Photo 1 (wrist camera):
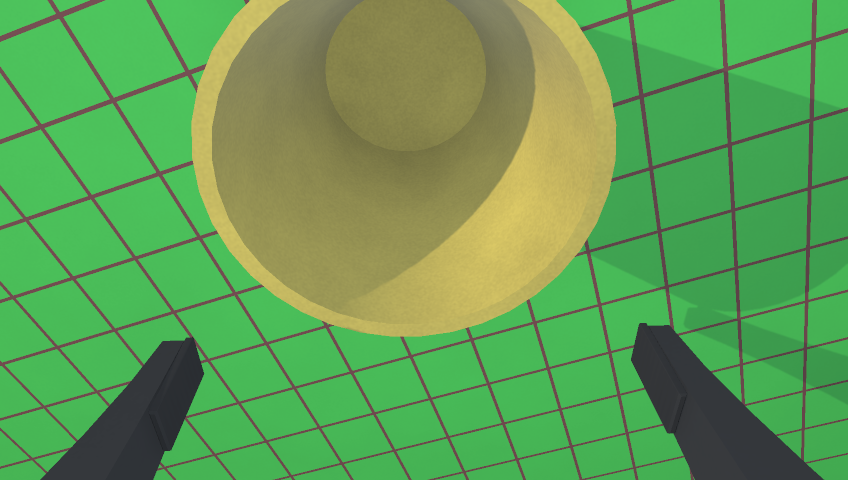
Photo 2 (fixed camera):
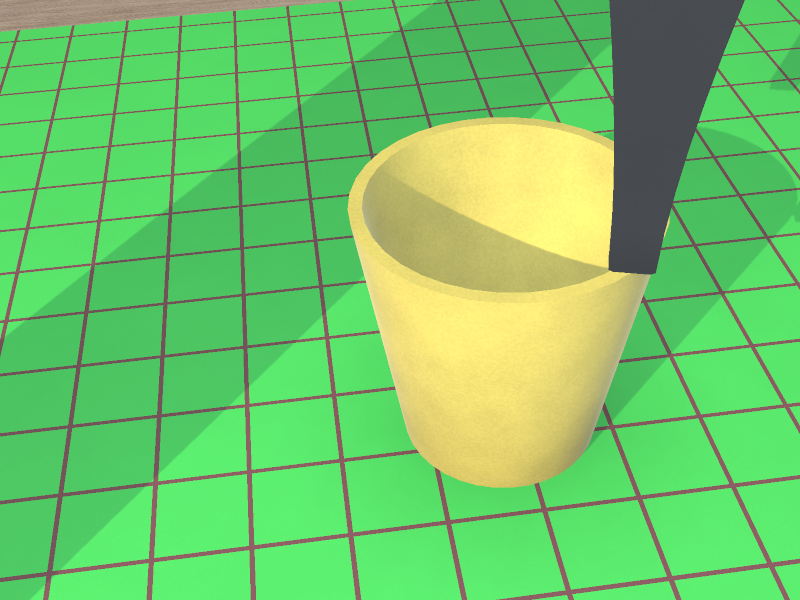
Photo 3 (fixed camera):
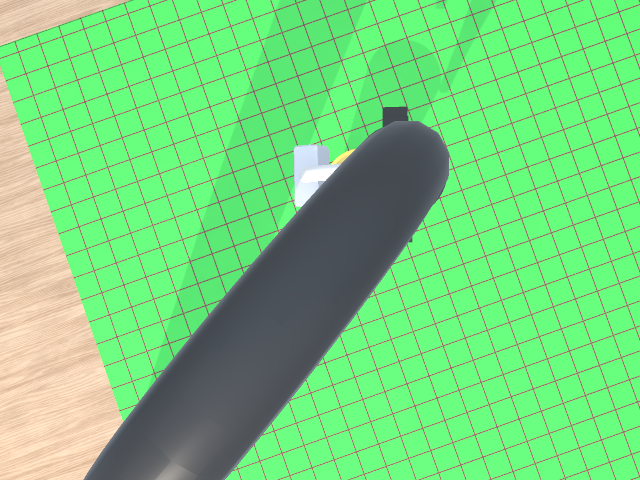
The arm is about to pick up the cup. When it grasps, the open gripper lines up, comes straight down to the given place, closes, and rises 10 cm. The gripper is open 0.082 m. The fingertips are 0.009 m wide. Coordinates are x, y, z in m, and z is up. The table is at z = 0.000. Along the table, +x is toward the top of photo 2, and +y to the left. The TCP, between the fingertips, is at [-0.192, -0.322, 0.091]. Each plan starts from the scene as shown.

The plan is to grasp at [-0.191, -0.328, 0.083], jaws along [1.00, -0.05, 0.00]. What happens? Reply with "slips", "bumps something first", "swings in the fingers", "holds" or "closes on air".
closes on air

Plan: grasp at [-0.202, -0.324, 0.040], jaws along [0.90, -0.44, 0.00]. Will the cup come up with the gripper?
No.

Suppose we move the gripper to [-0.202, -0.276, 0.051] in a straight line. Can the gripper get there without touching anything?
No

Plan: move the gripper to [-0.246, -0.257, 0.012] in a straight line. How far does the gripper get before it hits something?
About 0.024 m
